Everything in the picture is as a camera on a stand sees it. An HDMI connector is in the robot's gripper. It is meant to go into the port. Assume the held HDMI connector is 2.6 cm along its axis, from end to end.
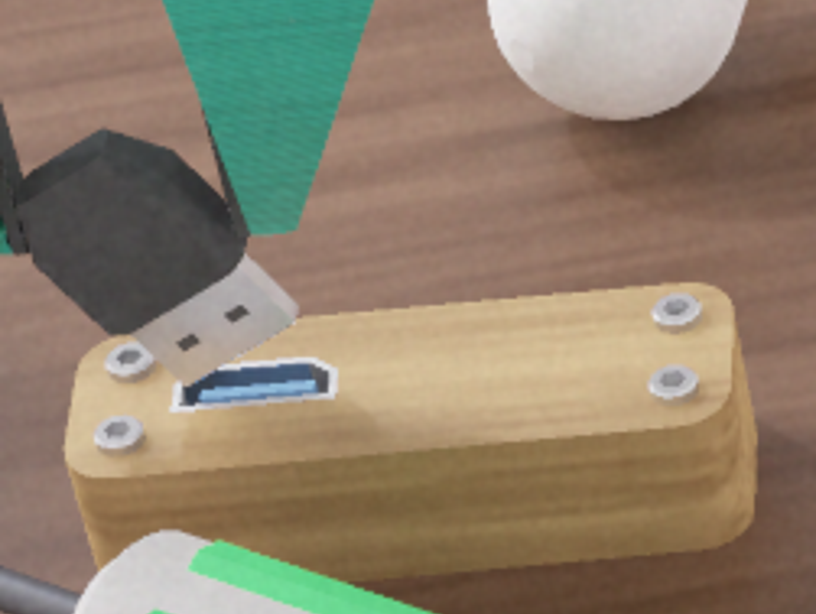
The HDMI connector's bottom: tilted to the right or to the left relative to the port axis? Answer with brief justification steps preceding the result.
Bottom at [244, 341]
20 mm back along its center line: [104, 208]
If it were straight, that would be at [202, 182]
The difference has a component of 101.5 px to the left
At about 10.69 px/mm, that's 101.5 / 10.69 = 9.5 mm
Its rear end leans asin(9.5 / 20) = 28° that way, so its bottom points to the right
Answer: Right
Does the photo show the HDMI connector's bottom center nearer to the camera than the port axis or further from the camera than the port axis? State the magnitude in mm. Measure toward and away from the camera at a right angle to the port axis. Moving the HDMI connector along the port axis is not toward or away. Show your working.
Bottom at [244, 341], port at [255, 383]
Gap along the axis ≈ 5.4 mm
Pushed straight in, it lands at [255, 384]
Its miss has a component of 0.6 px nearer to the camera
Scale that way ≈ 6.35 px/mm
Offset = 0.6 / 6.35 = 0.1 mm
Answer: Nearer, 0.1 mm
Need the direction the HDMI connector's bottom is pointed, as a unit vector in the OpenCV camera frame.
[0.54, 0.62, 0.56]
